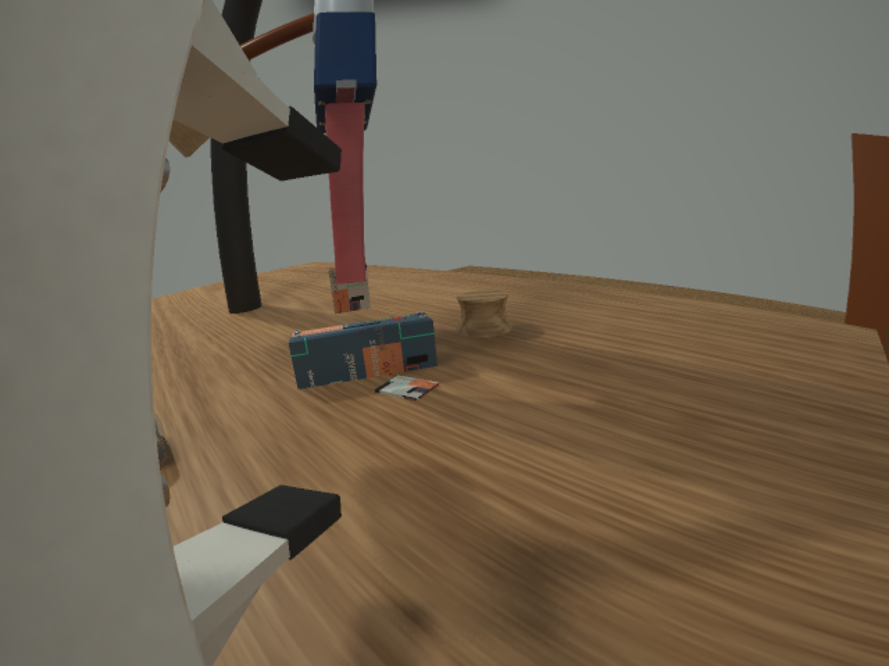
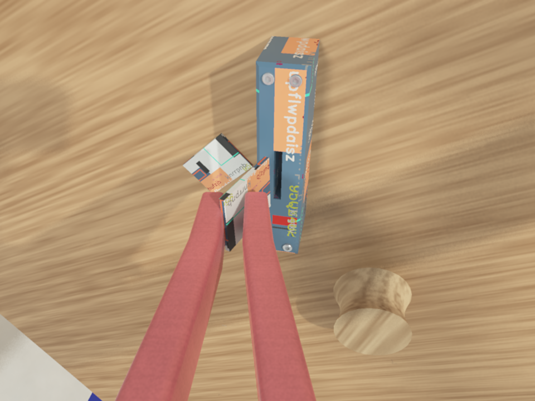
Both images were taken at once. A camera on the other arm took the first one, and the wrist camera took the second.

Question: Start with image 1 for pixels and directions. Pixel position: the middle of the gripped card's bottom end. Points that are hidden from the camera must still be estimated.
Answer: x=352, y=310
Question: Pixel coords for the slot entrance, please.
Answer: x=361, y=325
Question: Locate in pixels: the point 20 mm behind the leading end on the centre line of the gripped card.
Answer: x=349, y=283
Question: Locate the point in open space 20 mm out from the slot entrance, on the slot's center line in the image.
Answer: x=357, y=296
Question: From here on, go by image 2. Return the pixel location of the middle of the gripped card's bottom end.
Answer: x=267, y=182
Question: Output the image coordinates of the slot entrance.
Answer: x=277, y=176
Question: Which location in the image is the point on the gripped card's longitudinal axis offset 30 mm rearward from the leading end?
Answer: x=227, y=223
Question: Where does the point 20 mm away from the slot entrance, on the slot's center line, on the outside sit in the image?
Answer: x=269, y=203
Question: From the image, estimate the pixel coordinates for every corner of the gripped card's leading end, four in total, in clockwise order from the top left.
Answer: x=264, y=156, x=269, y=157, x=270, y=205, x=266, y=204
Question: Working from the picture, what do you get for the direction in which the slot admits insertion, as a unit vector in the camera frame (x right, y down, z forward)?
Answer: [0.19, -0.60, 0.78]
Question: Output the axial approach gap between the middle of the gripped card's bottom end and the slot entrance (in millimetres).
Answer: 11.6 mm
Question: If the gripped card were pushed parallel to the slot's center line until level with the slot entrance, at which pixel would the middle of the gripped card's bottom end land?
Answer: x=272, y=166
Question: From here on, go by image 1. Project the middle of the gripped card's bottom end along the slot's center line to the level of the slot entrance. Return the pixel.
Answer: x=355, y=327
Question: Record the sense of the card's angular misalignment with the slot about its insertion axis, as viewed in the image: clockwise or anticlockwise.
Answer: anticlockwise
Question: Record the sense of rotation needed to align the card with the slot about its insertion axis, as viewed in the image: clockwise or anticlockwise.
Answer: clockwise
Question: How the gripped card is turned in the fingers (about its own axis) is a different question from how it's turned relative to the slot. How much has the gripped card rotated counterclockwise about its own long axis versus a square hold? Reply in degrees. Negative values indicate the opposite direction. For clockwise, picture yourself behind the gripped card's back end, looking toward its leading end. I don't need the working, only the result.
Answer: 1.8
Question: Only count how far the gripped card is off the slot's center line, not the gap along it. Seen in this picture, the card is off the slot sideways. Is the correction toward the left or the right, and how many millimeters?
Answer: Toward the right, 4.5 mm
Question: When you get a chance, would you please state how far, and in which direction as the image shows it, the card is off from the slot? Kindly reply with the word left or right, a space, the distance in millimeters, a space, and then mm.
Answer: left 4.5 mm
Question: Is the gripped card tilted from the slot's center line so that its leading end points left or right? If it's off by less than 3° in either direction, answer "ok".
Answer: ok
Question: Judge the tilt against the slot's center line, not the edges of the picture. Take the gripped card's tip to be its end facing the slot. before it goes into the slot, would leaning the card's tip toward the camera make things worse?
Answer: no
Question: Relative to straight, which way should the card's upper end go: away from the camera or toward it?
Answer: Its upper end should go away from the camera.
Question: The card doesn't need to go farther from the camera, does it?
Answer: Yes, it does.
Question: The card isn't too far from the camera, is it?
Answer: No, it isn't.
